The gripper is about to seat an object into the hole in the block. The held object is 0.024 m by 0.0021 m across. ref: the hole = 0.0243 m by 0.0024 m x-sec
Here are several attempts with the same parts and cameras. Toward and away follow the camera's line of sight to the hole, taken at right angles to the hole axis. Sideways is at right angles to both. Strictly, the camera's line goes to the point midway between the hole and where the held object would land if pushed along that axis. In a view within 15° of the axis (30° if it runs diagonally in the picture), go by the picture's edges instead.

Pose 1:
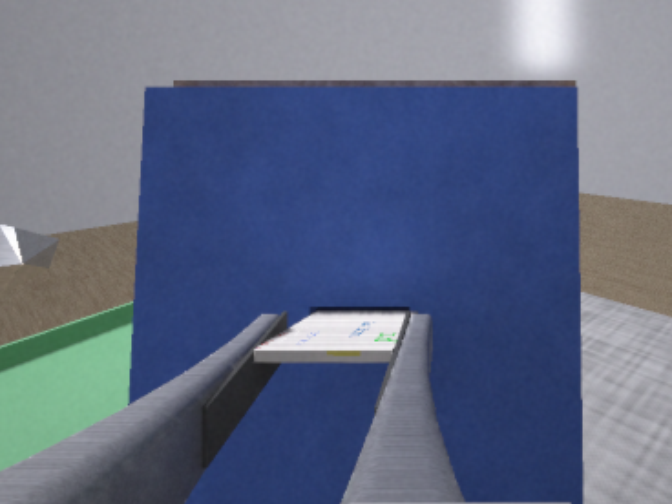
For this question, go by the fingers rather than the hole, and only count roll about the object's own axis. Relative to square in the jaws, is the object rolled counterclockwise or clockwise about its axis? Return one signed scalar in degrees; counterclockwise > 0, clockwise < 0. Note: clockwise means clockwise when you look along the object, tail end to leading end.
0

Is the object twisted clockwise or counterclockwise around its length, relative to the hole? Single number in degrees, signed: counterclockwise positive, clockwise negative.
0

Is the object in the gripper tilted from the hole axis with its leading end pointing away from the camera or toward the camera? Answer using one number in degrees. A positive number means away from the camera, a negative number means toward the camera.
11

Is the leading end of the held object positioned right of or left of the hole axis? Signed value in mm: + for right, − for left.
2.2

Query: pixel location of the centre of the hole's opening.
(359, 312)

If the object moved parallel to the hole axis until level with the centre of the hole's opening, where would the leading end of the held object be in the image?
(369, 312)

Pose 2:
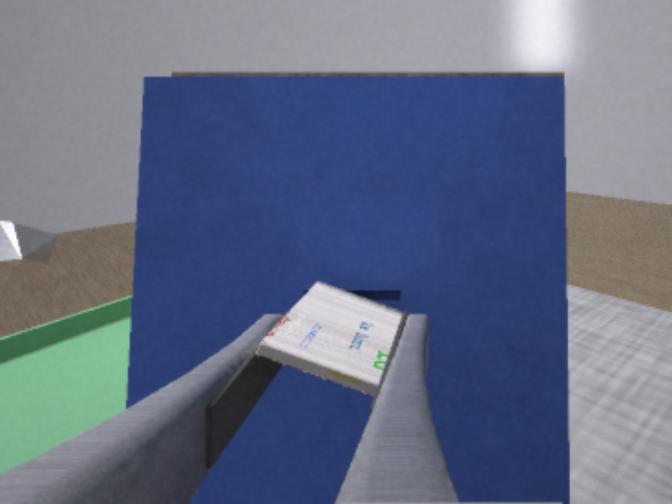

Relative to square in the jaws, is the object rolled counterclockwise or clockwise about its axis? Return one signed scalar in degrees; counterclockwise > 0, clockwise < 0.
-20

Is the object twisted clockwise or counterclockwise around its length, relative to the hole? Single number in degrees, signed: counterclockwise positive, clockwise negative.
-20

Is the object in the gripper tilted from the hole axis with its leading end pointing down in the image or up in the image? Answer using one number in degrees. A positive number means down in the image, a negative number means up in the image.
2

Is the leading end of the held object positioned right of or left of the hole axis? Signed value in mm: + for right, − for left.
3.9

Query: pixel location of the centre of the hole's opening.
(352, 295)

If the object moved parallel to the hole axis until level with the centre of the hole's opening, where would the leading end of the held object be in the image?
(368, 294)

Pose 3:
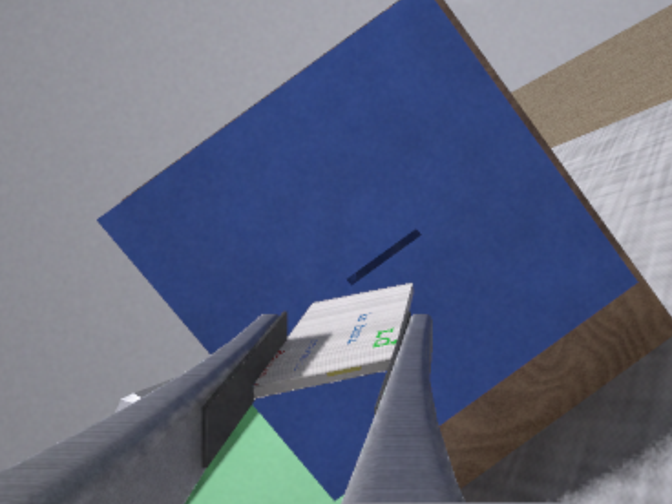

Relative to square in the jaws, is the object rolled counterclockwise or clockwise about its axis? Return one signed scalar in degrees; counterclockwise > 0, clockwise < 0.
10

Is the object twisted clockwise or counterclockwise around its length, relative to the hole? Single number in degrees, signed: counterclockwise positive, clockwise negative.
-26

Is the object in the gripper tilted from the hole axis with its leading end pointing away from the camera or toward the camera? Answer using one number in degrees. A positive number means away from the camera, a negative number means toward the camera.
6

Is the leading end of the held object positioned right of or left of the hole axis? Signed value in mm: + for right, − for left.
-1.3

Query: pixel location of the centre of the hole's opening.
(383, 257)

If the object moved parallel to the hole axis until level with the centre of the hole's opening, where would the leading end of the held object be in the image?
(377, 261)

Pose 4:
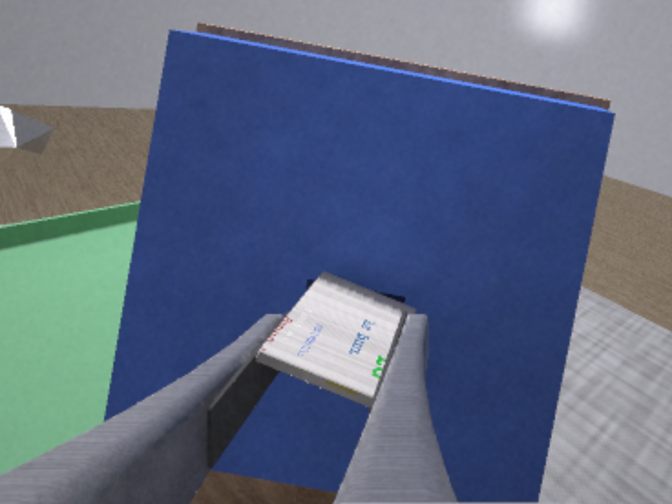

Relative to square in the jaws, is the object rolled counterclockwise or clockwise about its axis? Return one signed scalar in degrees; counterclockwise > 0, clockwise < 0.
-22

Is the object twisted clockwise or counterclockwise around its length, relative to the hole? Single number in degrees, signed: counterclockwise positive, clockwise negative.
-11

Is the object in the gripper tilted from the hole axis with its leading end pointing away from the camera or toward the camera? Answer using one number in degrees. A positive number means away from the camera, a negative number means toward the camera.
1

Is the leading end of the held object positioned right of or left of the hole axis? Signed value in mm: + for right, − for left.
2.8

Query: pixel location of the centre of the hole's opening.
(355, 292)

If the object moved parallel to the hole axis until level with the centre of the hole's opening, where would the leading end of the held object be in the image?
(369, 290)

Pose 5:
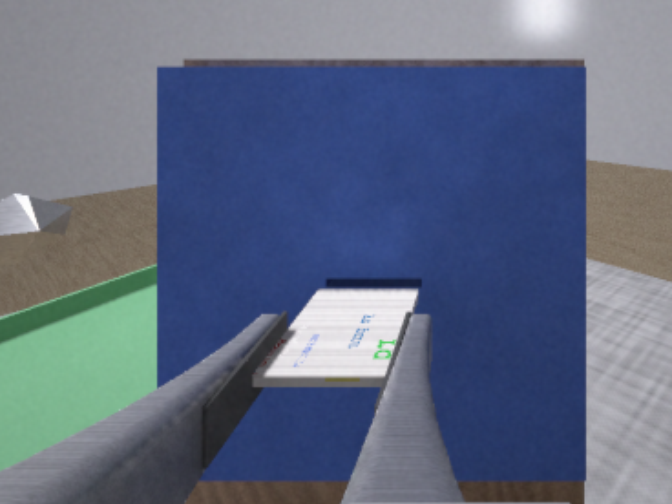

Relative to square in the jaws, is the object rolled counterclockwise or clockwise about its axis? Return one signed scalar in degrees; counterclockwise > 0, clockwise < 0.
0

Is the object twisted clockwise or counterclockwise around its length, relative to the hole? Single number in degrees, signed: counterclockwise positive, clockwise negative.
0

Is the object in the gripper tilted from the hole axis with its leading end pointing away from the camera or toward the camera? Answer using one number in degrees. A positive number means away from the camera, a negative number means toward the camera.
0

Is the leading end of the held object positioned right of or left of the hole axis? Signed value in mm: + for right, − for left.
0.0

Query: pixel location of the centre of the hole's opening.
(374, 283)

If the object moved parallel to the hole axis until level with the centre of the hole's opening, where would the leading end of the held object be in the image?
(374, 283)

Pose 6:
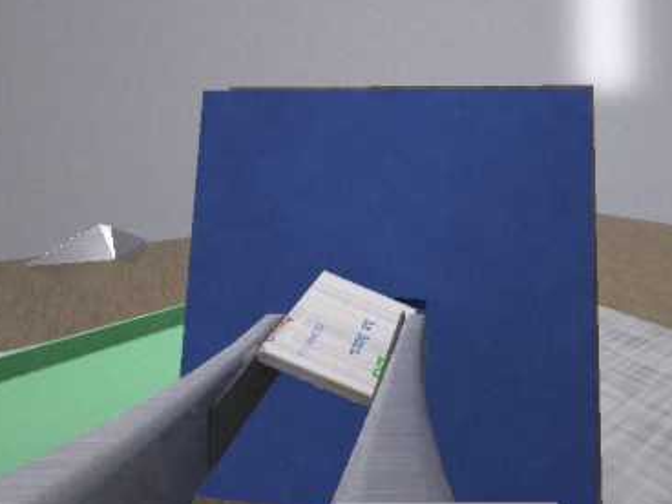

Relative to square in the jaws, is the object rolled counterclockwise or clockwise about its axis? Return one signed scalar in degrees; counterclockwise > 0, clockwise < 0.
-23

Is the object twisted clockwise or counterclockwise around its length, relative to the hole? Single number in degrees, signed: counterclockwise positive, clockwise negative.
-23

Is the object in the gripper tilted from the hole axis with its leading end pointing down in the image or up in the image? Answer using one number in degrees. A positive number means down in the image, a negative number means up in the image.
-7

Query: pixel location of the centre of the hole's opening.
(380, 301)

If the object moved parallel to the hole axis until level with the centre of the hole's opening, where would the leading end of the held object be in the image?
(380, 282)
